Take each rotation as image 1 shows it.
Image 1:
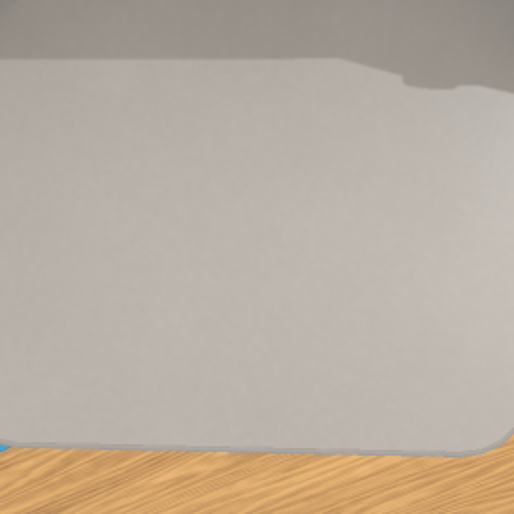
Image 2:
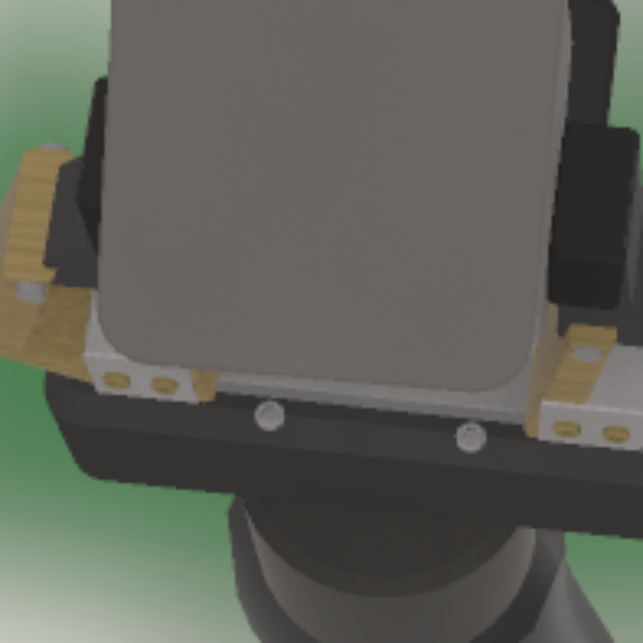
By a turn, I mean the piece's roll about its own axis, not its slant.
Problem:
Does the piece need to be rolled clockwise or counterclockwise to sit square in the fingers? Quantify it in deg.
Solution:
counterclockwise, 1 deg
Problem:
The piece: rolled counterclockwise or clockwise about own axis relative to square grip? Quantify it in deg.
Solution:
clockwise, 1 deg
